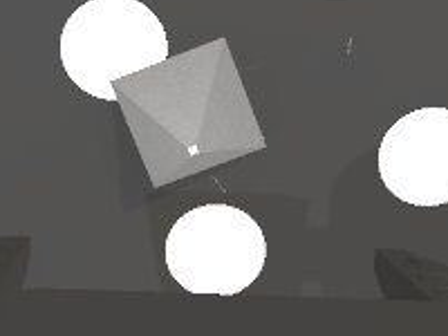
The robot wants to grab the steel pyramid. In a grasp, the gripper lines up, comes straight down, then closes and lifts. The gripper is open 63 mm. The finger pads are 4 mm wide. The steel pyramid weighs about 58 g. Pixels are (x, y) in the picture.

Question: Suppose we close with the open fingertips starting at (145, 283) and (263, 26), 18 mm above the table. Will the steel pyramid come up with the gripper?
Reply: No
